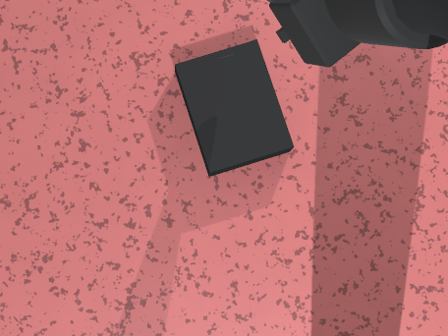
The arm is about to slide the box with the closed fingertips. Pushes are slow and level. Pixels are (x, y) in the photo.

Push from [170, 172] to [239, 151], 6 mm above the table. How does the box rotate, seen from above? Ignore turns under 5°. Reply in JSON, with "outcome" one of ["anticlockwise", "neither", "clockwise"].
{"outcome": "anticlockwise"}

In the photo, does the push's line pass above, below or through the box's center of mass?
Below it

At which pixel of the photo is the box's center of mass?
[232, 108]

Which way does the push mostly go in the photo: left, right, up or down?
right
